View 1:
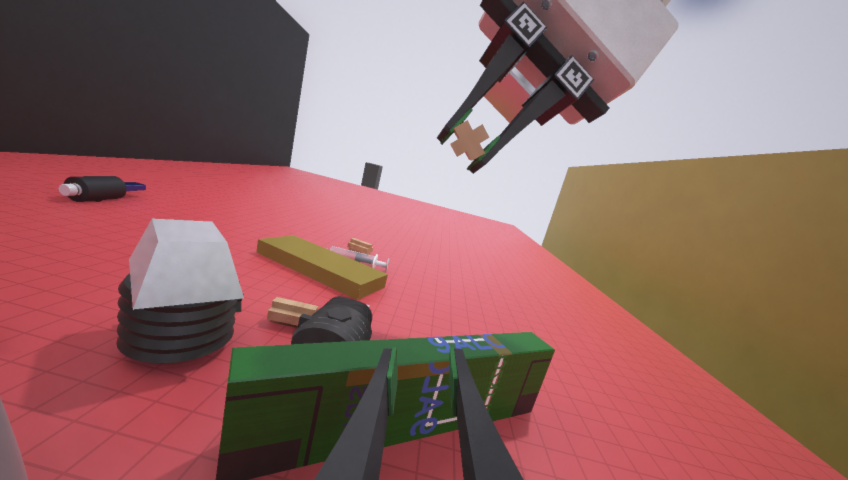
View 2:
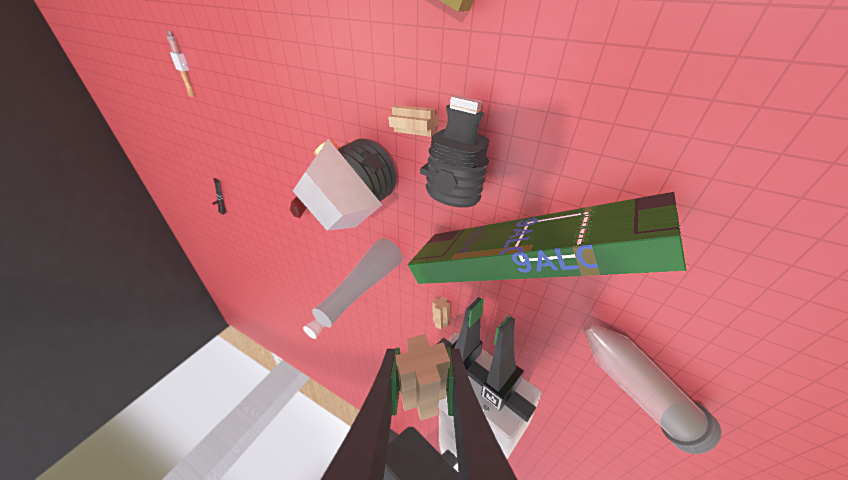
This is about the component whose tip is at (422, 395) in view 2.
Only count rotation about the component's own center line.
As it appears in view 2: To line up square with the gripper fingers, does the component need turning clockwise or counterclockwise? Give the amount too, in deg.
clockwise, 17 deg

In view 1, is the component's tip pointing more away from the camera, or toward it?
toward

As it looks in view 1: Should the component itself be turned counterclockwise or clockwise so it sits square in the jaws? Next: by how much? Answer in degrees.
counterclockwise, 17 deg

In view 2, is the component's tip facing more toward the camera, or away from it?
away

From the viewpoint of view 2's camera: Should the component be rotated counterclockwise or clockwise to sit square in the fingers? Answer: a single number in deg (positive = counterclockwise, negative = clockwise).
-17
